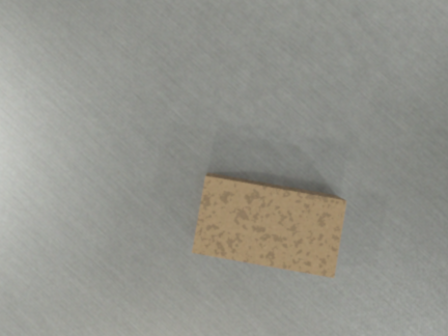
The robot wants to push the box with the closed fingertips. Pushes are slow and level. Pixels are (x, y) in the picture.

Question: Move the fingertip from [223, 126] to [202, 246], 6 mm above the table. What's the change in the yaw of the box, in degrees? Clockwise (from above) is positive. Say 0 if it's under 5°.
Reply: -51
